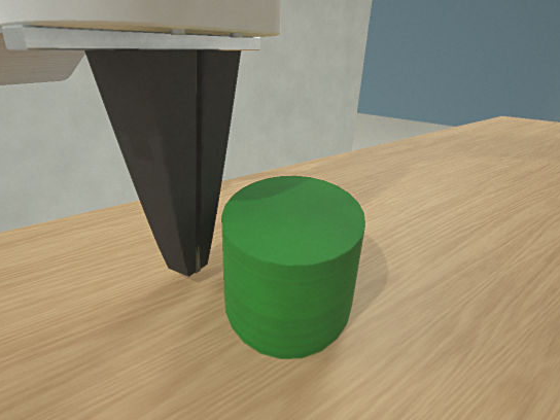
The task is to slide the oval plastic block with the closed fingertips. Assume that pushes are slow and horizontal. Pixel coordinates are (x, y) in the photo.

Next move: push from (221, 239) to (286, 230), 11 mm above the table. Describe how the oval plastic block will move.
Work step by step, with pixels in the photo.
In the photo, it goes mostly right.
The center of mass is at (290, 249). Projected to the push's height, it's at (289, 268).
The push's line passes above the center of mass.
Pushing right, above the center of mass, turns it clockwise.
Answer: It slides, and turns clockwise by about 30° (seen from above).
